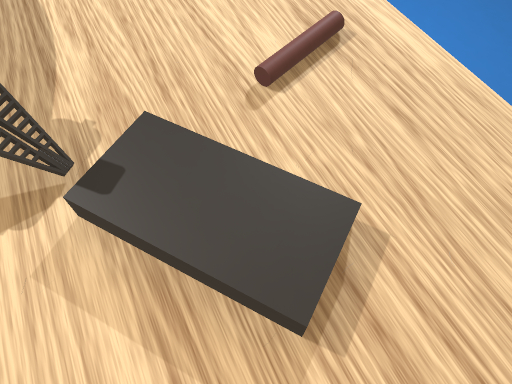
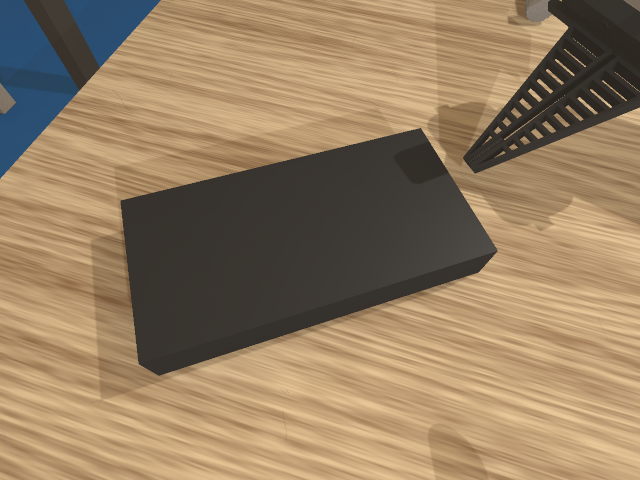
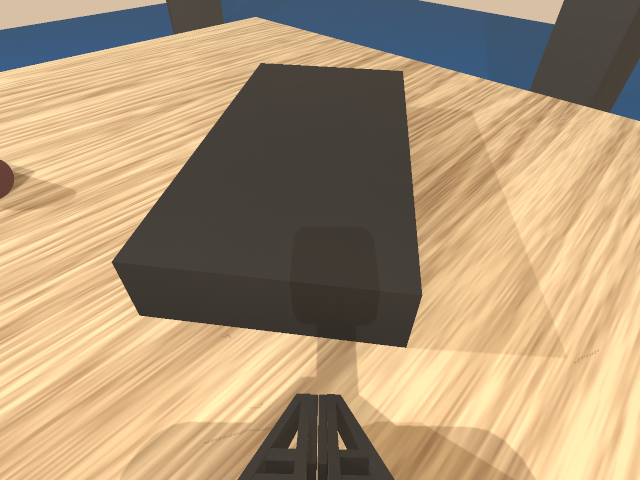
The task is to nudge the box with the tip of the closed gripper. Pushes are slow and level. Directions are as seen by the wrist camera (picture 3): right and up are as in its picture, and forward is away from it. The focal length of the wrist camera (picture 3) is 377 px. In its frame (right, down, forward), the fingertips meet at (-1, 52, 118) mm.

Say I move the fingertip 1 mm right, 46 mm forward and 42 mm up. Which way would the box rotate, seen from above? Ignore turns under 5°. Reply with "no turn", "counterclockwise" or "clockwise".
no turn

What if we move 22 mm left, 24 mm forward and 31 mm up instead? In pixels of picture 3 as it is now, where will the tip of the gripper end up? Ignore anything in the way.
(259, 294)
